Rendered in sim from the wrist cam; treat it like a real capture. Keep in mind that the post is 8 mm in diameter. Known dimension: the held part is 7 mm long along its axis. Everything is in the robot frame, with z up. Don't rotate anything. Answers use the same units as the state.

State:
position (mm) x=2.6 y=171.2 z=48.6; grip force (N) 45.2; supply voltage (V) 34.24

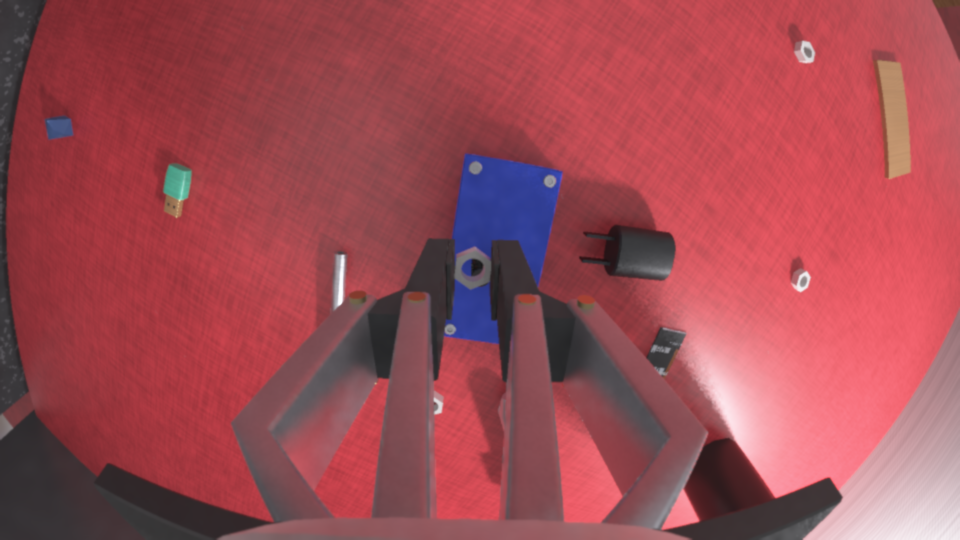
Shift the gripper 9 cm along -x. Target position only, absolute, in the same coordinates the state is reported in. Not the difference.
x=-87.4 y=171.2 z=48.6
